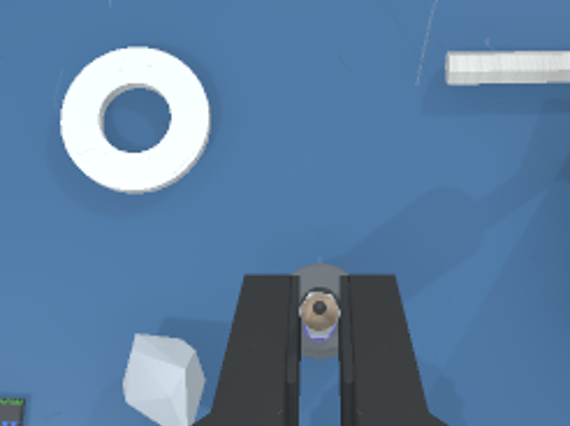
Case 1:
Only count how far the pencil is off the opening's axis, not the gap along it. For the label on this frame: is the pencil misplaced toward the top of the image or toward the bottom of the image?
Bottom
